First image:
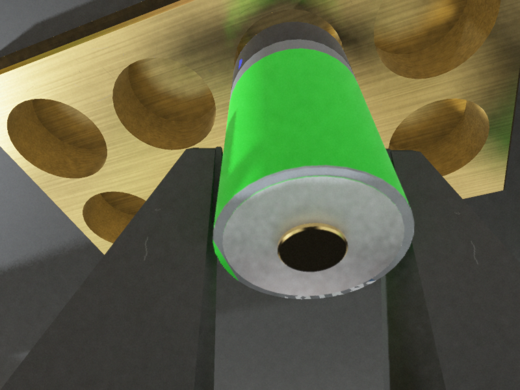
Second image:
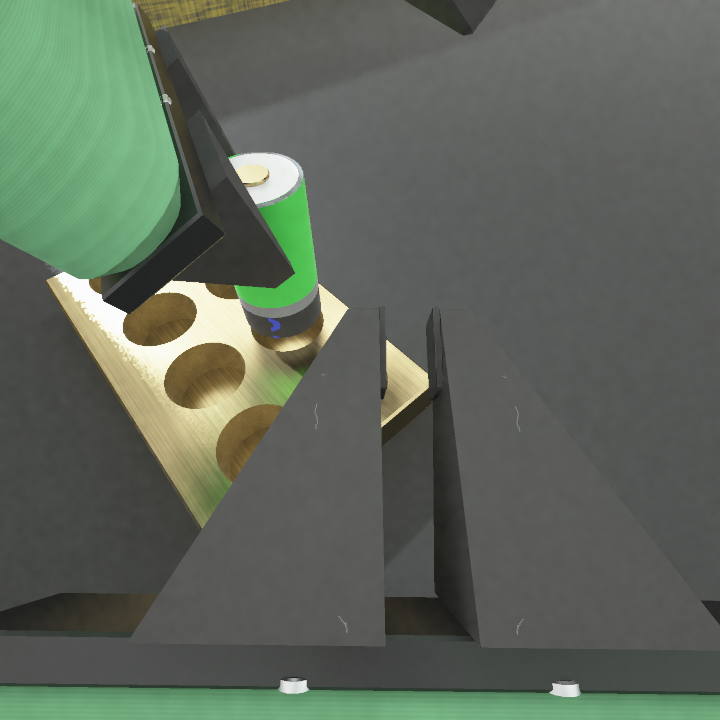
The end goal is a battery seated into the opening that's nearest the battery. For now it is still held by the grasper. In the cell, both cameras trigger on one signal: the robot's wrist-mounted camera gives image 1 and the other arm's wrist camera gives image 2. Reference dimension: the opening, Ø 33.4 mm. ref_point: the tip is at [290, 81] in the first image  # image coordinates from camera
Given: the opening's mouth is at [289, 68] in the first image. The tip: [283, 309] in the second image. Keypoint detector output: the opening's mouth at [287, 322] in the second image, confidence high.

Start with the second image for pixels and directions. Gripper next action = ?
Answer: It's lined up and straight, so slide it straight in.
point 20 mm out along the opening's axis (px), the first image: [293, 100]
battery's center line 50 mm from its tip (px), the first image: [306, 200]
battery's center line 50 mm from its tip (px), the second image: [259, 208]
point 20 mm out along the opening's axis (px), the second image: [279, 290]
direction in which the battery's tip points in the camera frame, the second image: [0.01, 0.58, 0.81]
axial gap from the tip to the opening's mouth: 8.7 mm
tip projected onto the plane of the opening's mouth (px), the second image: [286, 322]
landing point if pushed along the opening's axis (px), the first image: [288, 69]
